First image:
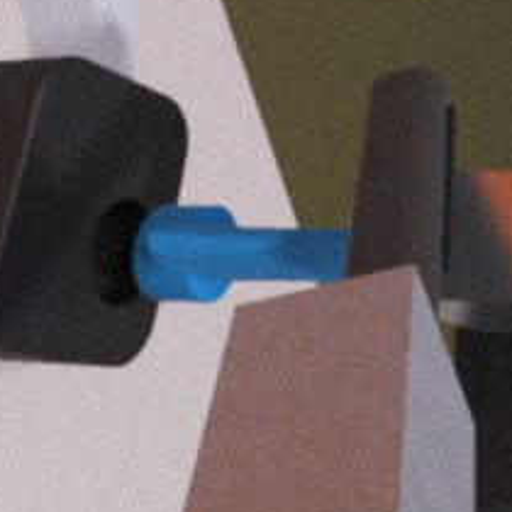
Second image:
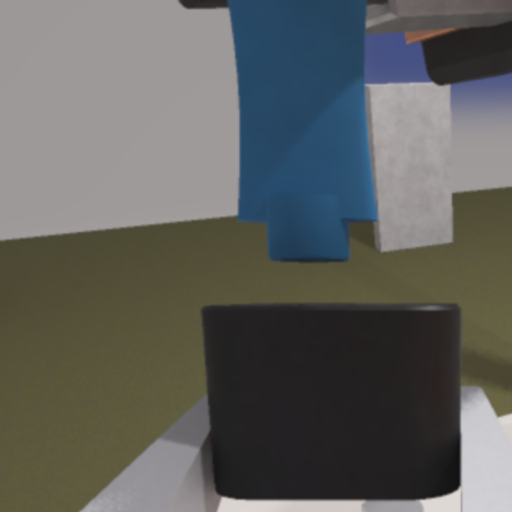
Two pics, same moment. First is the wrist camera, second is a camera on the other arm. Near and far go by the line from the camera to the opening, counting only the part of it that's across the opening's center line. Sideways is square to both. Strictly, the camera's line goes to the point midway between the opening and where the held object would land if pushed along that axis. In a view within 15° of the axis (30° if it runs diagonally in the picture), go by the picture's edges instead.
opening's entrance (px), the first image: [122, 251]
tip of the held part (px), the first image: [160, 252]
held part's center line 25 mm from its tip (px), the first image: [320, 255]
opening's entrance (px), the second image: [311, 303]
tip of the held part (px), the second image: [309, 260]
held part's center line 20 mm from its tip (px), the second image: [302, 116]
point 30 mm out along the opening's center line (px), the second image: [302, 89]
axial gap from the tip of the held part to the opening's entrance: 6.4 mm
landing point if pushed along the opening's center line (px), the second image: [311, 303]
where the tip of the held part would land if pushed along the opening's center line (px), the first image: [122, 251]
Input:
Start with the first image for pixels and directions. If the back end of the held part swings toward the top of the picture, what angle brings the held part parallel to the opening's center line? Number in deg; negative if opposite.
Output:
+0.3
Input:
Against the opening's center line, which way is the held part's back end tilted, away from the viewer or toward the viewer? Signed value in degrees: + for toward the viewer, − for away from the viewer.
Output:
-0.3
